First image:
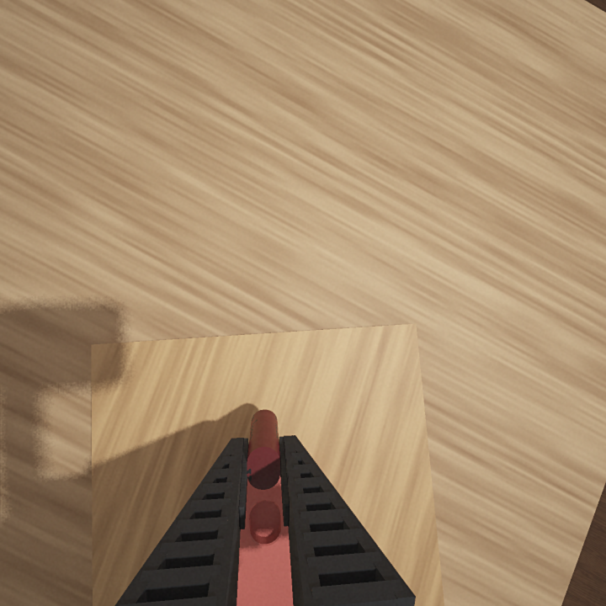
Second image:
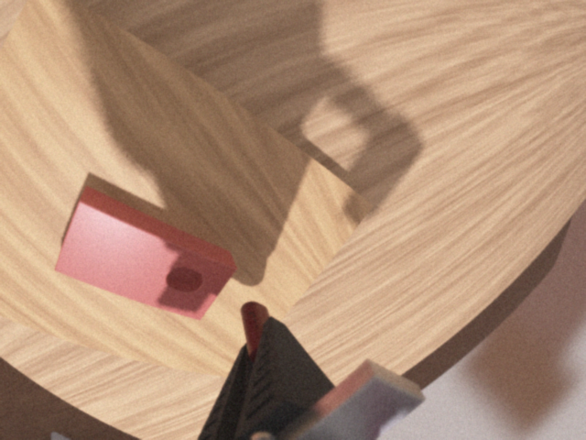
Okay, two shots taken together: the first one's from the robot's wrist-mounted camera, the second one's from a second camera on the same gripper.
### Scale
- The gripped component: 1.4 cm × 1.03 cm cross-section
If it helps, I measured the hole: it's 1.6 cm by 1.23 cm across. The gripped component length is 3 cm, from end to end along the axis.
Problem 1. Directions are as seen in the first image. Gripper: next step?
Tilt the gripped component's tail end 12° toward the camera, pivoting on its tip. Twist it 3° counterclockwise, as seen from its tail end. Move the gripped component 37 mm away from the camera. Then guide it straight in.
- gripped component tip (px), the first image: x=264, y=426
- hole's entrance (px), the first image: x=265, y=523
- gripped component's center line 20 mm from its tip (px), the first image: x=264, y=452
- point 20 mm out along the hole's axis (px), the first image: x=265, y=551
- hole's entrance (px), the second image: x=184, y=280
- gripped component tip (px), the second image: x=254, y=311
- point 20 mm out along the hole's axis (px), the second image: x=192, y=315
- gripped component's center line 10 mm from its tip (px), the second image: x=257, y=325
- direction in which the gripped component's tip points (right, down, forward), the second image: [-0.25, -0.37, 0.89]
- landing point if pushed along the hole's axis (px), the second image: x=252, y=306
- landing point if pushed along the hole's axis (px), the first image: x=264, y=424
